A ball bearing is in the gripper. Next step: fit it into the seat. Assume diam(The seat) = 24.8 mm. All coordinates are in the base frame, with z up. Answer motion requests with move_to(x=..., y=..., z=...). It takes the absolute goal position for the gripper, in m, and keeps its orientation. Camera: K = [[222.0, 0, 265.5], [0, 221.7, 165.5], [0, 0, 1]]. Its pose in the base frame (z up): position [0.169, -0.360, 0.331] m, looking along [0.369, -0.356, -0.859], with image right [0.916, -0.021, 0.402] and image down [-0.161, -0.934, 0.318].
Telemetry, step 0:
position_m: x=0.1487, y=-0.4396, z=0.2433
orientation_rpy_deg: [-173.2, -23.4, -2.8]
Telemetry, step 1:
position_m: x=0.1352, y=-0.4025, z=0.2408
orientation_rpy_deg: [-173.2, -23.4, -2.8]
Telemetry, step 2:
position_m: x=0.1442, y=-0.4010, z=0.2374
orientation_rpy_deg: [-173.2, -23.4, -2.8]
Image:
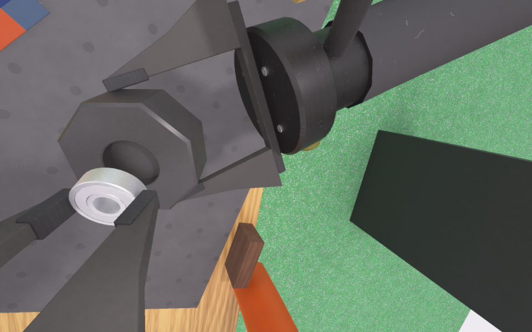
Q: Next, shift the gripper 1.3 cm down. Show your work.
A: Now at x=0.1442, y=-0.4010, z=0.2374
Move by x=0.0000, y=0.0000, z=-0.0130
x: 0.1442 + 0.0000 = 0.1442
y: -0.4010 + 0.0000 = -0.4010
z: 0.2374 - 0.0130 = 0.2244
Answer: move_to(x=0.1442, y=-0.4010, z=0.2244)

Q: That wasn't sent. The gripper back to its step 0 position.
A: move_to(x=0.1487, y=-0.4396, z=0.2433)

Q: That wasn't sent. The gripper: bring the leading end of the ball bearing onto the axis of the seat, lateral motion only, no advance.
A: move_to(x=0.1416, y=-0.4003, z=0.2365)
